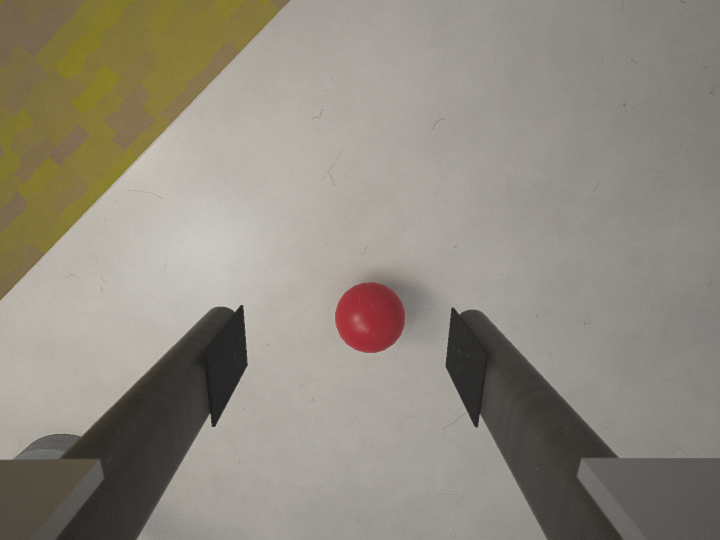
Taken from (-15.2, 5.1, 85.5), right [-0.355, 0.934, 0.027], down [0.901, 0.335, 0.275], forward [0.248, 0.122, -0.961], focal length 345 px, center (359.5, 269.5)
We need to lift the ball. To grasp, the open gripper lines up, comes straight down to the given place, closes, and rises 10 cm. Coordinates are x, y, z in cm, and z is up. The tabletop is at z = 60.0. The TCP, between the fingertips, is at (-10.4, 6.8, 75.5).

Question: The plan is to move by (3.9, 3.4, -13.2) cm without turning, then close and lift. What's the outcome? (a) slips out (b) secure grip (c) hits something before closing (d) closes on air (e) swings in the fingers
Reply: b
